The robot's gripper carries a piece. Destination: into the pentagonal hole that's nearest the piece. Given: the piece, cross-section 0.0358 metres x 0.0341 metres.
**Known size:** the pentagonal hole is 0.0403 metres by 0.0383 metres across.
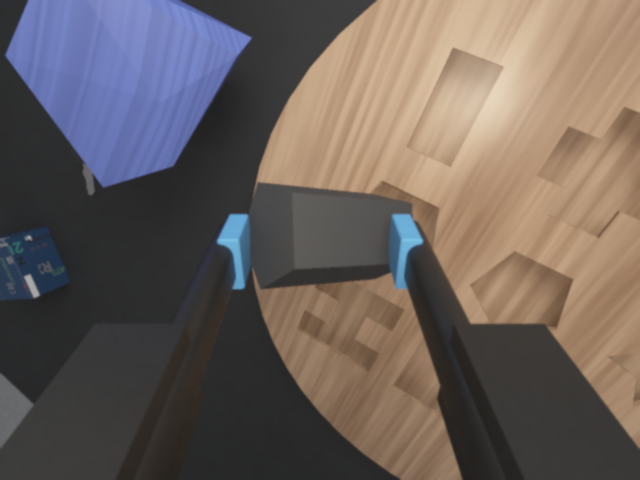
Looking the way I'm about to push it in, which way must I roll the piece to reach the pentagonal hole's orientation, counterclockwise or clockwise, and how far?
Clockwise, 19°.
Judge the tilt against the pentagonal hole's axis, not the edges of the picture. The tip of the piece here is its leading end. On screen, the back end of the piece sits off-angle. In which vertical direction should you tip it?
Down
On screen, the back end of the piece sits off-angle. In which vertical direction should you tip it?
Down
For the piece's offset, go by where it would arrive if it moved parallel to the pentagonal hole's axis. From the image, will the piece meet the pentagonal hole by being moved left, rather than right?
No
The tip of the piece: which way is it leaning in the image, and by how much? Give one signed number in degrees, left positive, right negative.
-32°
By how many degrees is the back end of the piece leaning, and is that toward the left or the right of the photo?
32°, toward the left.
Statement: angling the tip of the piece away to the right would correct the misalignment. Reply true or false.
false
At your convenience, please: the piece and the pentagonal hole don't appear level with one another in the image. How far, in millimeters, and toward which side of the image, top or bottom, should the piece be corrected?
Toward the bottom, 1.4 mm
